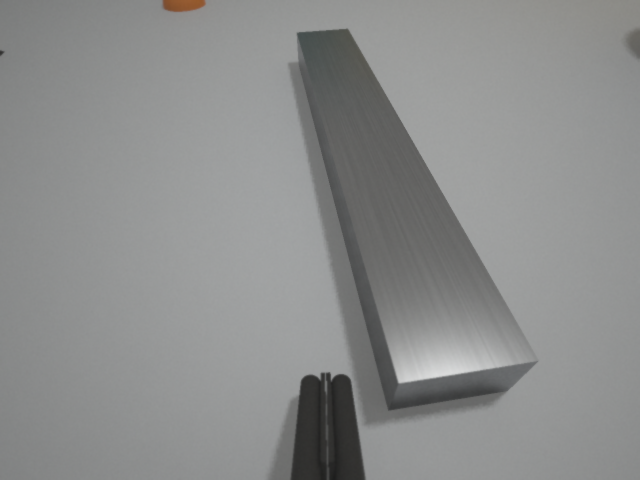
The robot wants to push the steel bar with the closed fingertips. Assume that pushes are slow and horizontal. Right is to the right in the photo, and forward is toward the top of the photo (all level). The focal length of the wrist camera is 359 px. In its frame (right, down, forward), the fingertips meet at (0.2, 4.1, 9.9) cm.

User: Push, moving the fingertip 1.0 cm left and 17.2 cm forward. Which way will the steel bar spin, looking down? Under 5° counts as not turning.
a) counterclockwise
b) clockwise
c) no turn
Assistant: c

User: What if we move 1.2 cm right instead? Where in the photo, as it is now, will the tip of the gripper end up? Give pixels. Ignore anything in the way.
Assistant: (370, 386)

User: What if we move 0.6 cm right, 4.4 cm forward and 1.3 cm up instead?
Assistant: (342, 236)

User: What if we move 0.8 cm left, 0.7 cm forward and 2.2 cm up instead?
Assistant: (290, 325)
